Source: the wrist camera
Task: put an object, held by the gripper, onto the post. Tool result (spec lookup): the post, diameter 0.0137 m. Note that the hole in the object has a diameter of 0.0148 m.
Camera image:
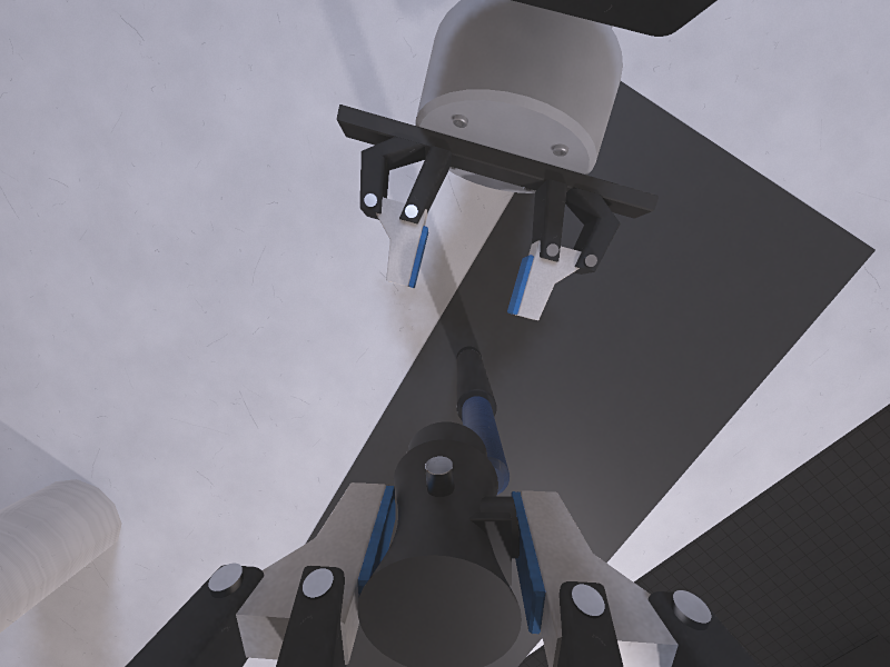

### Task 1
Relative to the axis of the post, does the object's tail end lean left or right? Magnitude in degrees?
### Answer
left, 1 degree
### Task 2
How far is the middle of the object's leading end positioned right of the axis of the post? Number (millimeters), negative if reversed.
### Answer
-12
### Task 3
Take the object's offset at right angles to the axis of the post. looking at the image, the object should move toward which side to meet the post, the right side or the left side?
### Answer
the right side
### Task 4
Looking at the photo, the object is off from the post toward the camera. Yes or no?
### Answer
Yes
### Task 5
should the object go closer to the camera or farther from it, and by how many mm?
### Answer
farther from the camera, 10 mm
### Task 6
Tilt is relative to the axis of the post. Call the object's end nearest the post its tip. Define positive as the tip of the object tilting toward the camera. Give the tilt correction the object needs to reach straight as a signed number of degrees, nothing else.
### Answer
-5
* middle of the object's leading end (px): x=447, y=456
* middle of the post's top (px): x=487, y=481
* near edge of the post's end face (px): x=487, y=466
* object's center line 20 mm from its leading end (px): x=444, y=511
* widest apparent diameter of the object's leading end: 80 px
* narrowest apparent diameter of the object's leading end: 68 px
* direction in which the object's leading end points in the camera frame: [0.06, -0.28, 0.96]
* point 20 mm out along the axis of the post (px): x=495, y=533
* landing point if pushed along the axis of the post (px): x=447, y=452
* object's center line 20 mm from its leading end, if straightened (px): x=444, y=504
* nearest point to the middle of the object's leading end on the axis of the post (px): x=488, y=486
